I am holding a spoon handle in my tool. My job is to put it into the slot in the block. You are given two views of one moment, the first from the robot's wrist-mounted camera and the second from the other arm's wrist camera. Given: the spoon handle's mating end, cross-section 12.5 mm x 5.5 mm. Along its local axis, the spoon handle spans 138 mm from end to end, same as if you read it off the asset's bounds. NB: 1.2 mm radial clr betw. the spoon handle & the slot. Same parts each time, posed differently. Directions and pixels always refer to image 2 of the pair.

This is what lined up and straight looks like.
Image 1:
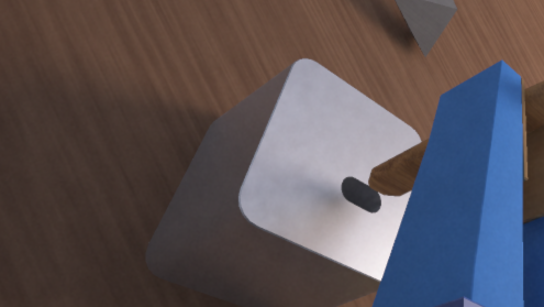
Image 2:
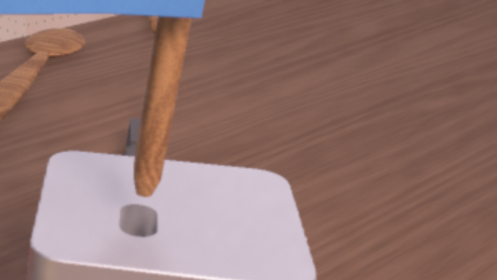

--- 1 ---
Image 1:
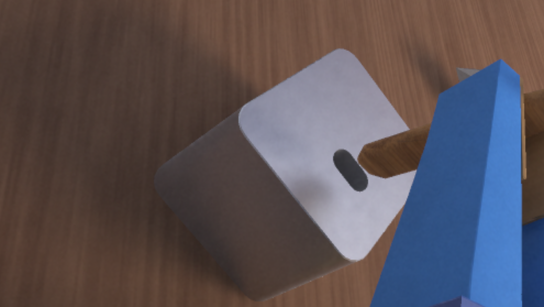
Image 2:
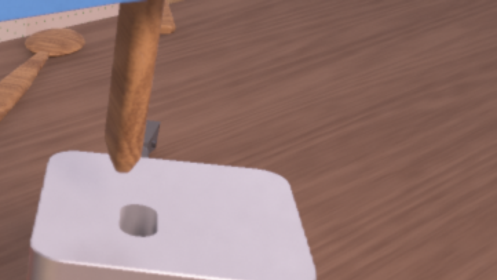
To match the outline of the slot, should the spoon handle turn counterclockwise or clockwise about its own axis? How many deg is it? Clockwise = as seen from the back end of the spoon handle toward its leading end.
clockwise, 17.6 degrees
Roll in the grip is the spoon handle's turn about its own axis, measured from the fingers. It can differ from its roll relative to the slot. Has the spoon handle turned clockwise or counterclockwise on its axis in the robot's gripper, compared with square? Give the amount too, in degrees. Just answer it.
clockwise, 9.3 degrees
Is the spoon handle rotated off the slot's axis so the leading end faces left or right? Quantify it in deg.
right, 1.0 degrees
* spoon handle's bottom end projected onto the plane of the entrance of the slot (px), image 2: [111, 215]

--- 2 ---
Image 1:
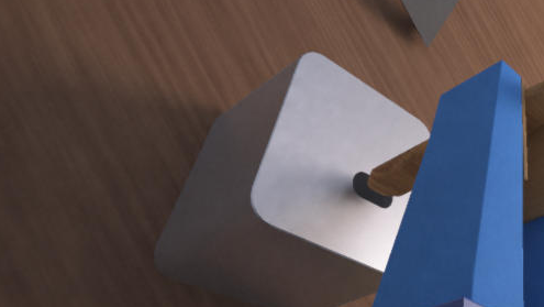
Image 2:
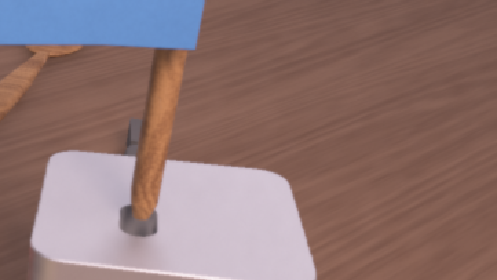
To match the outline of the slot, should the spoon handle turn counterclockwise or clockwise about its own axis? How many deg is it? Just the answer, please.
0.0 degrees
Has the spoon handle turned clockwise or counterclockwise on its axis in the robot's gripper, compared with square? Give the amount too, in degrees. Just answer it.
counterclockwise, 1.6 degrees
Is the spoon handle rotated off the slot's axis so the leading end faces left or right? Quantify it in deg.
left, 0.2 degrees
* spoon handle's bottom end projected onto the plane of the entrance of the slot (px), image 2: [139, 220]

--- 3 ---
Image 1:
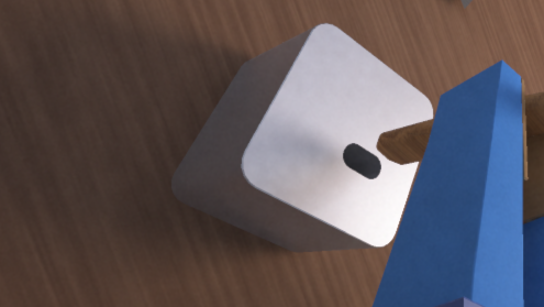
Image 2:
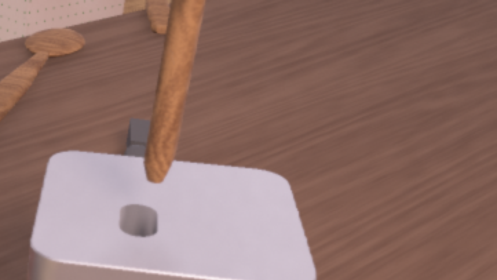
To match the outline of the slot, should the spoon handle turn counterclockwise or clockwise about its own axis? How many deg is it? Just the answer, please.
counterclockwise, 9.0 degrees
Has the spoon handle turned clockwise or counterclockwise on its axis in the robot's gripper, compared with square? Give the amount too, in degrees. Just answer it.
clockwise, 9.2 degrees
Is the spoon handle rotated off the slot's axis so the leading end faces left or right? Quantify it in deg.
0.0 degrees
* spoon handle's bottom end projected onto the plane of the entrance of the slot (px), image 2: [148, 220]
